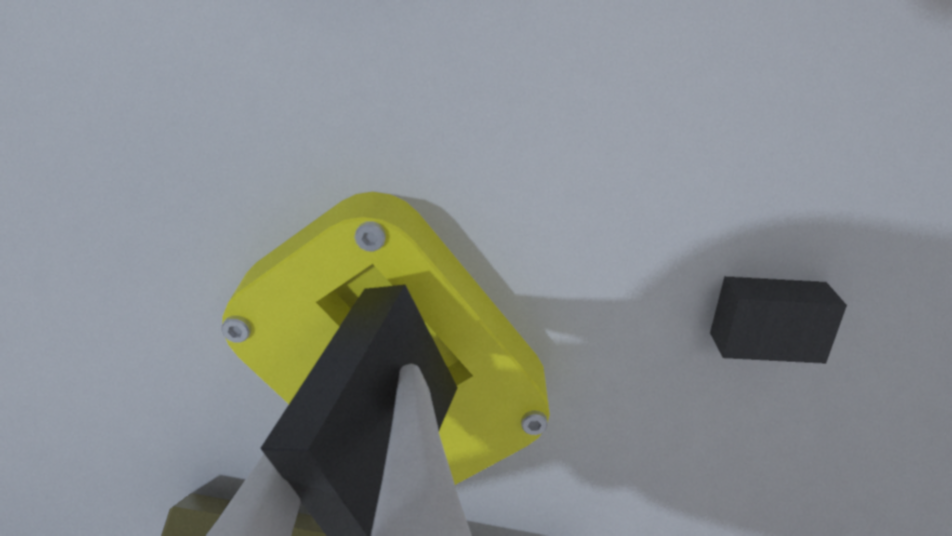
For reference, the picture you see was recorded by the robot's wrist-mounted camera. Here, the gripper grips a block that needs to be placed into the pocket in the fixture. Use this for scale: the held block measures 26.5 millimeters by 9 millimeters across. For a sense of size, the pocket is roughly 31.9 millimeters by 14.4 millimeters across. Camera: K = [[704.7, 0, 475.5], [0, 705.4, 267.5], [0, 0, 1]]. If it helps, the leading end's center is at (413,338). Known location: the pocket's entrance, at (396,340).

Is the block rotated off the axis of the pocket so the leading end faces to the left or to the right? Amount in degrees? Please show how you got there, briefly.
Leading end at (413,338)
30 mm back along its center line: (345,467)
If it were straight, that would be at (396,448)
The difference has a component of 48.1 px to the left
At about 6.4 px/mm, that's 48.1 / 6.4 = 7.5 mm
Its back end leans asin(7.5 / 30) = 14° that way, so its leading end points to the right
Answer: 14° right
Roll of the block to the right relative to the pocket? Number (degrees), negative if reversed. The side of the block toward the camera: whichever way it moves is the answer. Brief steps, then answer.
Across its leading end, its midline runs from (393,340) to (433,337)
Matched to the pocket, that would run from (397,345) to (430,332)
So it's rolled about 17° to the right
Answer: +17
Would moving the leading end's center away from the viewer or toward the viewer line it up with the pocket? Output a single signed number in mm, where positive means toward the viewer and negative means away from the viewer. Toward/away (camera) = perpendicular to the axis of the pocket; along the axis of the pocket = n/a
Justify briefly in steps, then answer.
Leading end at (413,338), pocket at (396,340)
Gap along the axis ≈ 3.7 mm
Pushed straight in, it lands at (414,328)
Its miss has a component of 14.6 px toward the viewer
Scale that way ≈ 4.23 px/mm
Offset = 14.6 / 4.23 = 3.5 mm
Answer: -3.5
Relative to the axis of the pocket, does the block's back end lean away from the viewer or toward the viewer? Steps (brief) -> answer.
Leading end at (413,338)
30 mm back along its center line: (345,467)
If it were straight, that would be at (396,448)
The difference has a component of 35.2 px away from the viewer
At about 4.77 px/mm, that's 35.2 / 4.77 = 7.4 mm
Its back end leans asin(7.4 / 30) = 14° that way, so its leading end points toward the viewer
Answer: away
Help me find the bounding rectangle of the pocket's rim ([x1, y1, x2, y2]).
[315, 263, 473, 408]
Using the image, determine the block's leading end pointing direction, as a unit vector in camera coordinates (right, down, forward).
[0.30, -0.61, 0.73]
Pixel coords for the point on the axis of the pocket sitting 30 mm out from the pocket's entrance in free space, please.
(376,445)
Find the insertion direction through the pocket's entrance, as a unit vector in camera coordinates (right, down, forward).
[0.01, -0.47, 0.88]
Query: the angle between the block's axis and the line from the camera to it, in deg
50
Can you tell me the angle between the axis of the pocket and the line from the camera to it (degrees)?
35
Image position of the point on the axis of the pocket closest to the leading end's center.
(394,351)
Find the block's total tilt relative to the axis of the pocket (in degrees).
21
